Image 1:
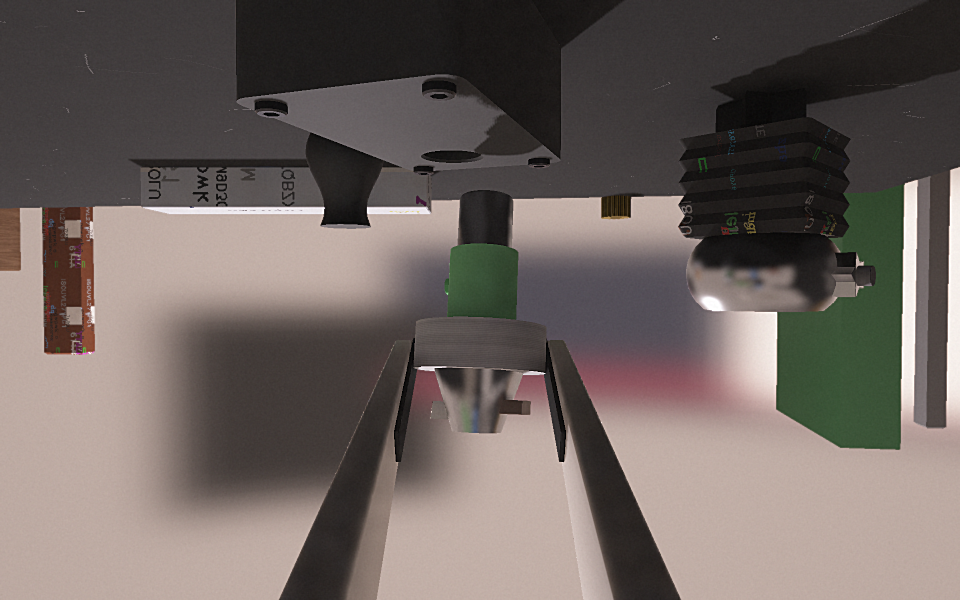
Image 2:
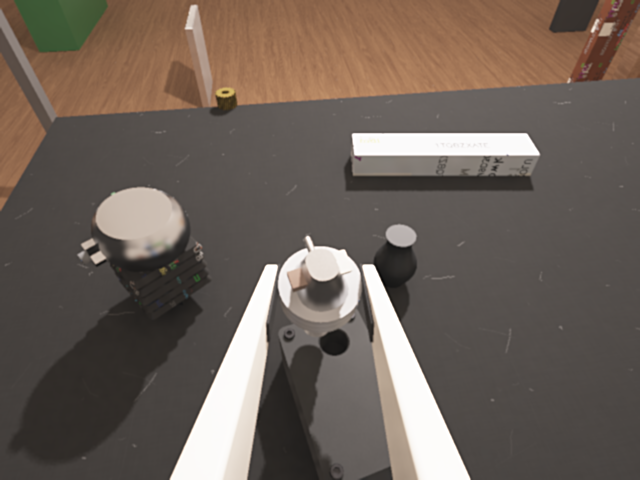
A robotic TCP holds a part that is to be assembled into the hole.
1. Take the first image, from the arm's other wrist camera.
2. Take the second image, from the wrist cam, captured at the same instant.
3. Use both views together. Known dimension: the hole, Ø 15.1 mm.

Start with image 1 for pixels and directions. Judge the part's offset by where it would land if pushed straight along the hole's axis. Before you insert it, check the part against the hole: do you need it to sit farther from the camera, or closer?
Closer

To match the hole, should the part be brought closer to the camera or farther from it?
Closer

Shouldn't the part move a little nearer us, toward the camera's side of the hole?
Yes

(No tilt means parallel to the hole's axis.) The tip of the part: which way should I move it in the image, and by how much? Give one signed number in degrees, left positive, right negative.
2.6°

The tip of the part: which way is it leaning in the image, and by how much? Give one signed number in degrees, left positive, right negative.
-2.6°

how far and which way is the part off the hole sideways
9.1 mm right

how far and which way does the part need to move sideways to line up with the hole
9.1 mm left

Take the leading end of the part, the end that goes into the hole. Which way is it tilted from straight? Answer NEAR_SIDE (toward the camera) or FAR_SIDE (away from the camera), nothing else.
FAR_SIDE

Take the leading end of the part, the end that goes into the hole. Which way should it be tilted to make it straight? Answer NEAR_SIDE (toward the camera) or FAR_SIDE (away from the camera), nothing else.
NEAR_SIDE
